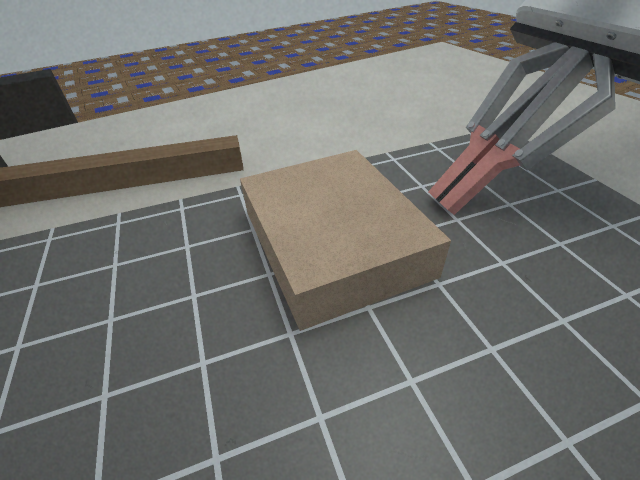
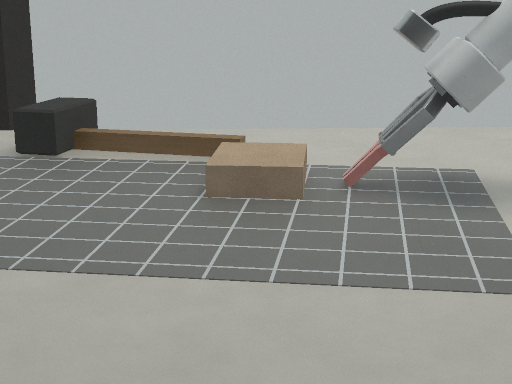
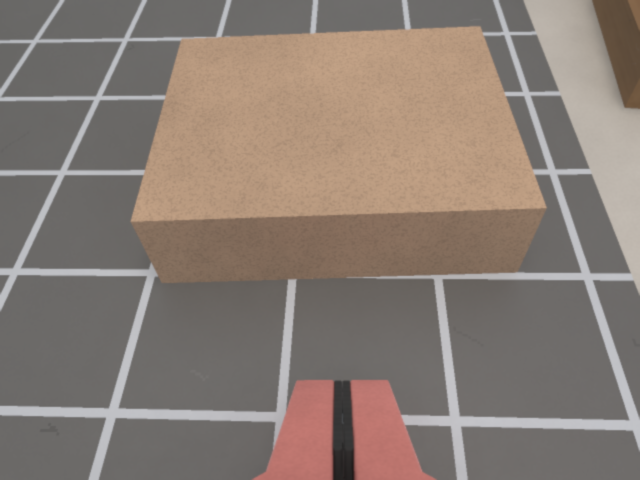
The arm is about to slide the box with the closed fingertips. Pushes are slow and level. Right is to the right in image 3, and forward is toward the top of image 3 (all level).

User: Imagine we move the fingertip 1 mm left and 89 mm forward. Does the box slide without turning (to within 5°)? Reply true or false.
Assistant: true
